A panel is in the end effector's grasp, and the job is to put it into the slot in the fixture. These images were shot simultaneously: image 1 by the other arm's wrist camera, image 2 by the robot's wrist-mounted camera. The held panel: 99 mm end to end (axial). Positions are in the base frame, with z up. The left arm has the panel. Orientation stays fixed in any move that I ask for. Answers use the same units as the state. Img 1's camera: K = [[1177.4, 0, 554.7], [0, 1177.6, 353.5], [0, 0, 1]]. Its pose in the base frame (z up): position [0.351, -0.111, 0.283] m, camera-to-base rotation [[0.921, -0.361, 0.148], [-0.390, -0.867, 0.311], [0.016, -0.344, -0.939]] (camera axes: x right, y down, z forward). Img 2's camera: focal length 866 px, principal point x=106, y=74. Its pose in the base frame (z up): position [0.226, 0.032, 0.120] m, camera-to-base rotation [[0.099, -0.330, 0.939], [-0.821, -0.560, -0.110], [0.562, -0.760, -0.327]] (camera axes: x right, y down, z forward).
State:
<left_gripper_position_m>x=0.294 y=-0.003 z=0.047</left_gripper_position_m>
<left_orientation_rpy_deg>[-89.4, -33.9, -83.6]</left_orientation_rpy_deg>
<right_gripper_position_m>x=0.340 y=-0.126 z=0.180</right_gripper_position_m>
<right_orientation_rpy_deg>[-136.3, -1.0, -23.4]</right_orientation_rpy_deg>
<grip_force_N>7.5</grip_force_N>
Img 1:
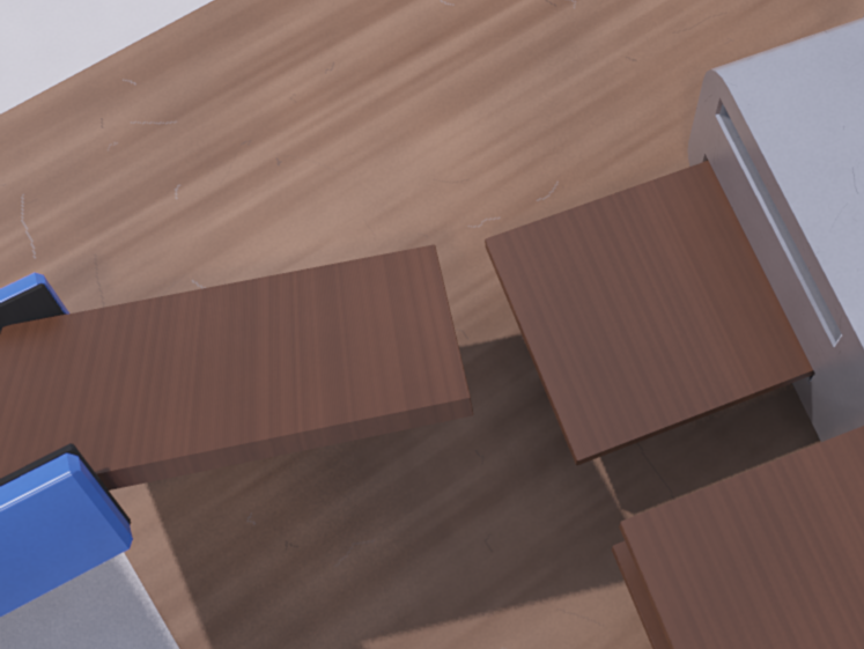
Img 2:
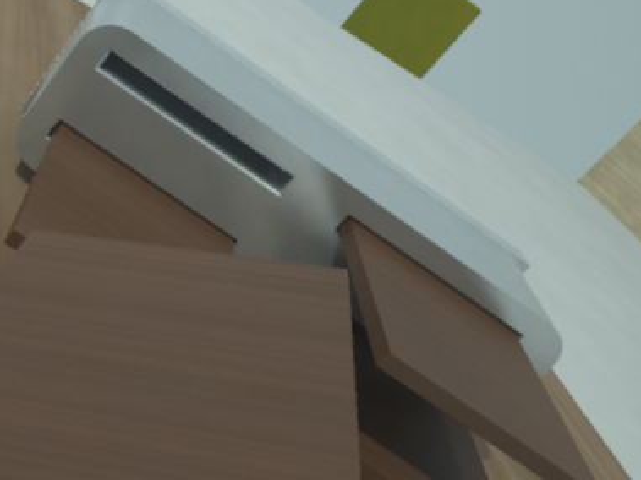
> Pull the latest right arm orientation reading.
[-136.3, -1.0, -23.4]
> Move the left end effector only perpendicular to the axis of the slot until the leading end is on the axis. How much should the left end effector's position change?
x=0.000 y=-0.002 z=-0.002
